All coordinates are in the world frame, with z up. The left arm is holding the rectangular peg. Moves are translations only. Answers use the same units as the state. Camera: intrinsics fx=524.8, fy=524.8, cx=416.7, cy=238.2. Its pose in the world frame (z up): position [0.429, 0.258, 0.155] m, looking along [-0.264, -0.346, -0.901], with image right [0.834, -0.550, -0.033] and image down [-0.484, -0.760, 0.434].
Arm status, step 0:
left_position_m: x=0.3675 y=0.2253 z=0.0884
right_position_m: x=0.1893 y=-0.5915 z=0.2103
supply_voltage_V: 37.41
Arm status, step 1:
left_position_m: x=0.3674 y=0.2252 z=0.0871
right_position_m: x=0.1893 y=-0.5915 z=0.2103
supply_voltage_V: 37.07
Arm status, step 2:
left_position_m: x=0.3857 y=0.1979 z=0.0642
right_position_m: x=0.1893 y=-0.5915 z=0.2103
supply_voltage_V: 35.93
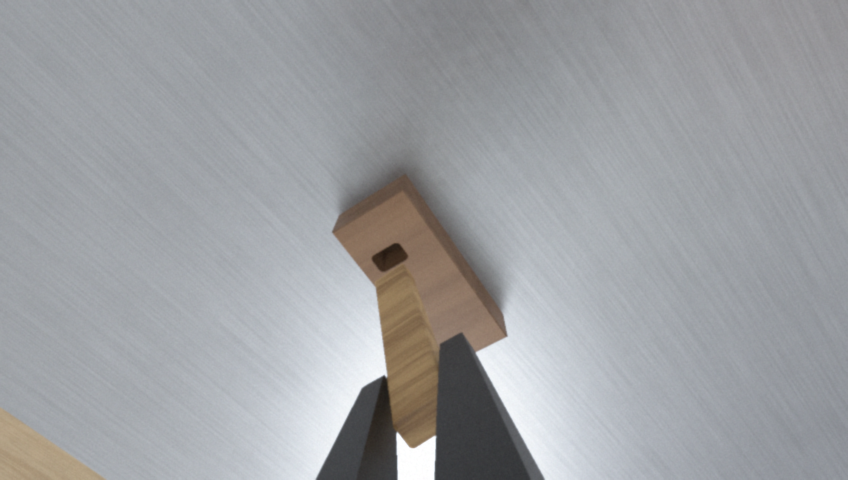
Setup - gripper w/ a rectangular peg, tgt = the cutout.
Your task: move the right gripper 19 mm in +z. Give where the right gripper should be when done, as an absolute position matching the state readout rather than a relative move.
x=0.1893 y=-0.5915 z=0.2293
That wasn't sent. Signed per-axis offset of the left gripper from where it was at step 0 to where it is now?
x=0.0182 y=-0.0274 z=-0.0242
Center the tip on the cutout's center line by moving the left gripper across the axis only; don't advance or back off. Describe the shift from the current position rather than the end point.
x=-0.0091 y=-0.0056 z=0.0000
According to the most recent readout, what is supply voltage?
35.93 V
